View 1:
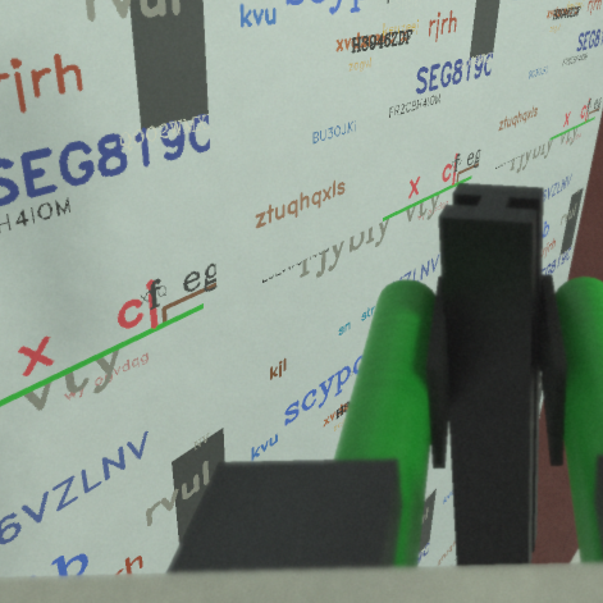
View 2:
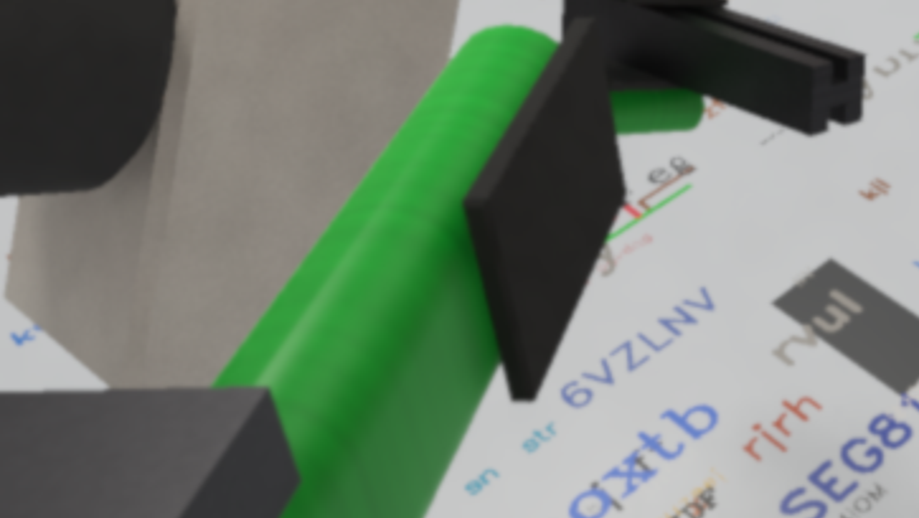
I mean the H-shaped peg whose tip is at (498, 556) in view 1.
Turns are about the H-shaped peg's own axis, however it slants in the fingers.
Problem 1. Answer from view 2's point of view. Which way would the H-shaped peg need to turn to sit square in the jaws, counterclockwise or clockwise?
clockwise
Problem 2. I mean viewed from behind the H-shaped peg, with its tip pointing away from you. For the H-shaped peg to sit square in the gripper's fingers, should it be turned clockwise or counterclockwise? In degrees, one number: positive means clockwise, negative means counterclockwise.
-10
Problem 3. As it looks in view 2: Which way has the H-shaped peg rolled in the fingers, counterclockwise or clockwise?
counterclockwise
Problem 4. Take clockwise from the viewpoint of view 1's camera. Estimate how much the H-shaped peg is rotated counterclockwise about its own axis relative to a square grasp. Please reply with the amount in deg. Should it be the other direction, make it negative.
-10
